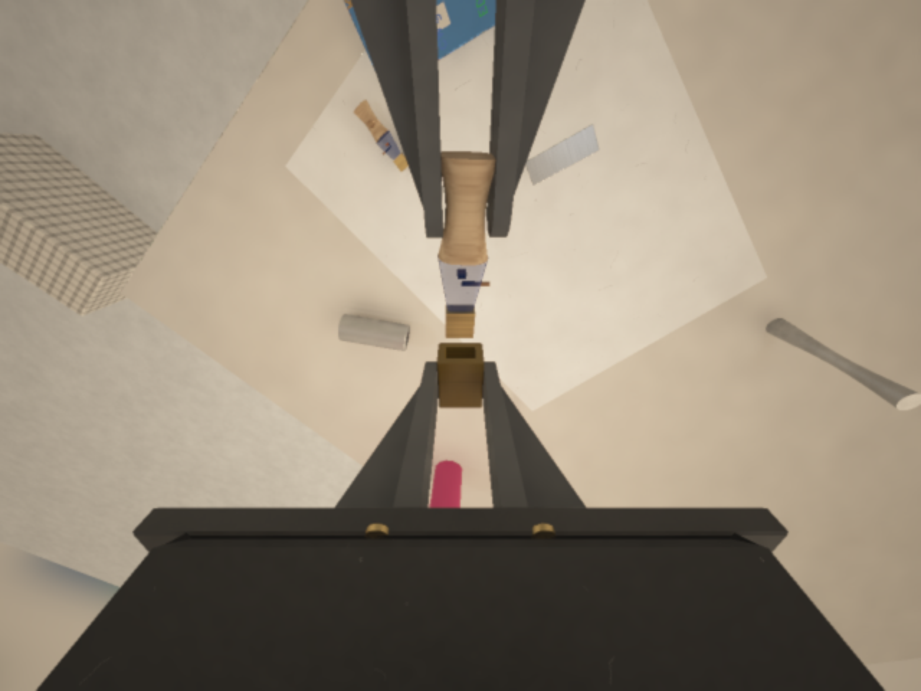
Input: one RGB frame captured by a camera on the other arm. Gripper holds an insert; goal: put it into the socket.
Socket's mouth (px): (460, 352)
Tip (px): (459, 333)
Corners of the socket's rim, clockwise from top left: (445, 347), (475, 347), (475, 358), (445, 358)
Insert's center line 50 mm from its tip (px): (466, 190)
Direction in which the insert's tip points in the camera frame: [-0.04, 0.77, 0.63]
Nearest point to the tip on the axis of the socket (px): (460, 333)
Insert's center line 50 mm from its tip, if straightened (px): (458, 187)
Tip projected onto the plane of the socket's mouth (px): (459, 353)
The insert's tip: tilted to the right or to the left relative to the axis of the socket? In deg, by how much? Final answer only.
Left, 2°
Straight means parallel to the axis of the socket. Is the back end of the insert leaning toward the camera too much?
Yes
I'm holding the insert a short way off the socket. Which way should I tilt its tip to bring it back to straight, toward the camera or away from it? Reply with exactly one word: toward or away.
toward
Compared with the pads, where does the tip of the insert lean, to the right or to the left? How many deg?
Left, 2°
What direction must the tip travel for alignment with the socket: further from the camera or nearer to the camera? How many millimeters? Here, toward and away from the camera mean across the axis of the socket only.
Further, 0.2 mm
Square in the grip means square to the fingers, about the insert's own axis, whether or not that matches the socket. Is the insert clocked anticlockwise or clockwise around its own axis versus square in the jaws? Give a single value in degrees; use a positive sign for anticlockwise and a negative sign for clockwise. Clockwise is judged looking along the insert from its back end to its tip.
0
